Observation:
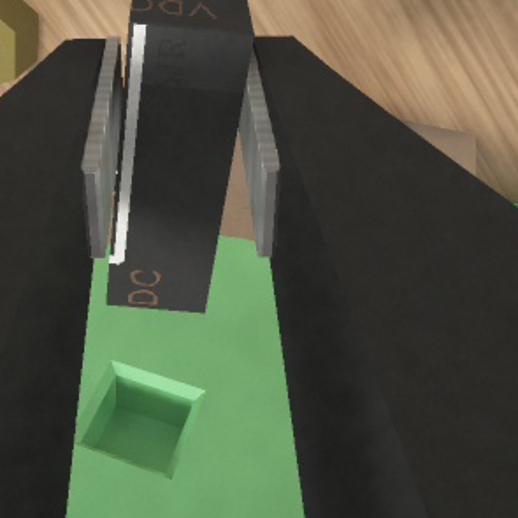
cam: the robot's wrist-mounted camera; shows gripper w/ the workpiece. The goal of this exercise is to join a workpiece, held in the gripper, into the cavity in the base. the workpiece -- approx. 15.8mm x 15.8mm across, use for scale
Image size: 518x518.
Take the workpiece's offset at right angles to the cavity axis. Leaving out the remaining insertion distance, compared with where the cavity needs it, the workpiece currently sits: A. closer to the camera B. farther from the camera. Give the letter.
A

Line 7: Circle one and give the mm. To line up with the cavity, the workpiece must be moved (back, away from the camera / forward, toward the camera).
Back, away from the camera, 1.9 mm

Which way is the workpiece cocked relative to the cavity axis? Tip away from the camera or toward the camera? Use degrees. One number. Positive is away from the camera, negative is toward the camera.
1

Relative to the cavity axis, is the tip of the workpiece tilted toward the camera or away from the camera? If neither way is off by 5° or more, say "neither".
neither

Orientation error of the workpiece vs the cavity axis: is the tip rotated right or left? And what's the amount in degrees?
left, 4°

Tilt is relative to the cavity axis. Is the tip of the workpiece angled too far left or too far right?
Too far left

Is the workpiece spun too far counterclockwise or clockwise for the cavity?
Counterclockwise

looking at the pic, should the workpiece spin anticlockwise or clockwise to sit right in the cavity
clockwise
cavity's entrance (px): (139, 415)
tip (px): (156, 275)
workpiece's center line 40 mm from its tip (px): (182, 65)
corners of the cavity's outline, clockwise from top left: (115, 368), (194, 394), (165, 467), (80, 436)
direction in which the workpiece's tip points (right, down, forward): [-0.09, 0.85, 0.52]
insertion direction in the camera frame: [-0.03, 0.87, 0.50]
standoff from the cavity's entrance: 38.0 mm
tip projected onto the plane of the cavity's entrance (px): (150, 423)
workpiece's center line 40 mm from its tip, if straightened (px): (165, 61)
